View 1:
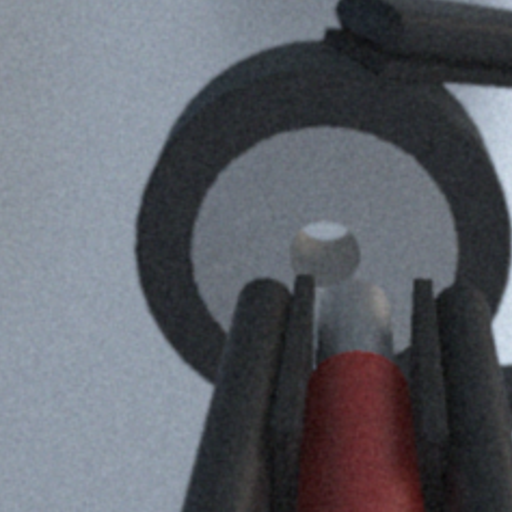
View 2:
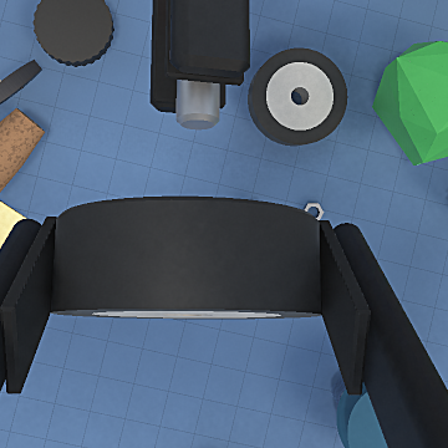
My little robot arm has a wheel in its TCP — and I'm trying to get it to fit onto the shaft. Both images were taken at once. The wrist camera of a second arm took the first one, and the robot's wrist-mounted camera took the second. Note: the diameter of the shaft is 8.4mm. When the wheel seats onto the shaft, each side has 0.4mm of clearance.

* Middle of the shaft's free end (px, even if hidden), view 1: [353, 308]
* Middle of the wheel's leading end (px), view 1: [325, 255]
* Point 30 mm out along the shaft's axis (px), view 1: [350, 219]
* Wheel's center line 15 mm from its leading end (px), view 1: [325, 215]
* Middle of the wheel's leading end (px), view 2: [188, 220]
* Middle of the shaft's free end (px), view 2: [197, 124]
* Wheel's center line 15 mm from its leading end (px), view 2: [187, 300]
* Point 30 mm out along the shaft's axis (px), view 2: [195, 282]
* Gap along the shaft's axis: 18.1 mm
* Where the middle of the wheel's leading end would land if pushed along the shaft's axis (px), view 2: [190, 129]
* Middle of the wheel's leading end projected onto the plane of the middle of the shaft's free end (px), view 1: [323, 313]
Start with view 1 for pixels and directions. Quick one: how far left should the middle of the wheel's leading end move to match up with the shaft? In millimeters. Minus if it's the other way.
-3.5
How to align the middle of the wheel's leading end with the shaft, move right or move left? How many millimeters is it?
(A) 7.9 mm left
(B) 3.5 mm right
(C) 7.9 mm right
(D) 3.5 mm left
B
